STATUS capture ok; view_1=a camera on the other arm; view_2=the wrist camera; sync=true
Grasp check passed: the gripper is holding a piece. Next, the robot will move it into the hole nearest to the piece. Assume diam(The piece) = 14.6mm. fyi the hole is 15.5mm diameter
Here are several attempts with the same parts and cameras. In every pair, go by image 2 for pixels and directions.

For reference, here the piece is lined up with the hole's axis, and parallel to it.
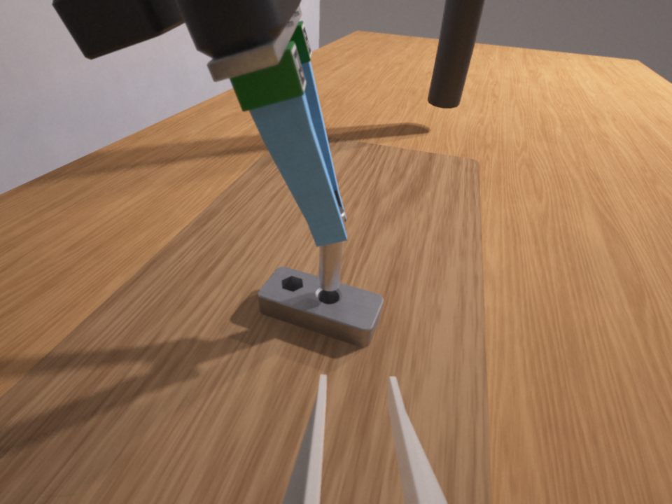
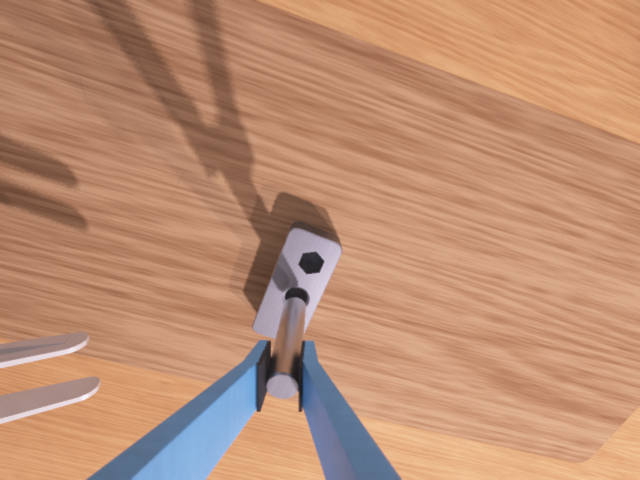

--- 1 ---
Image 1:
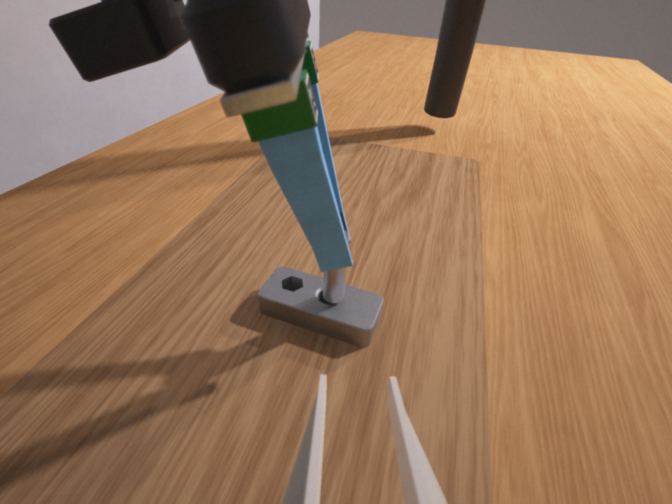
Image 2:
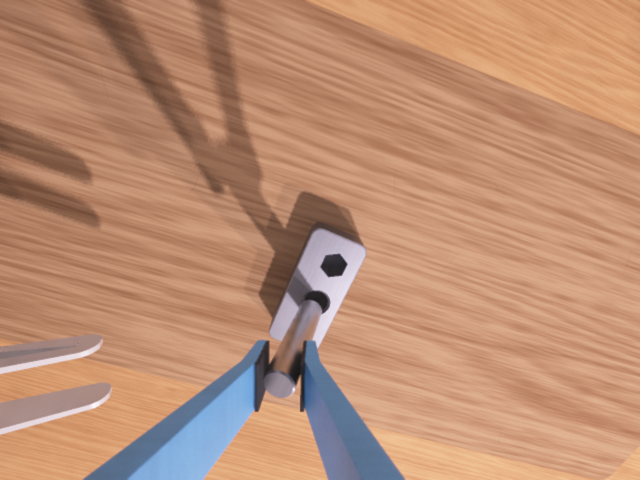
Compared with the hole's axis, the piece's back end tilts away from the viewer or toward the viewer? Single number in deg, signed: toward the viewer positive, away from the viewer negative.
0
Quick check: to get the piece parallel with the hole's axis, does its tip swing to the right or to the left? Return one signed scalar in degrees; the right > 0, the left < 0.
-12
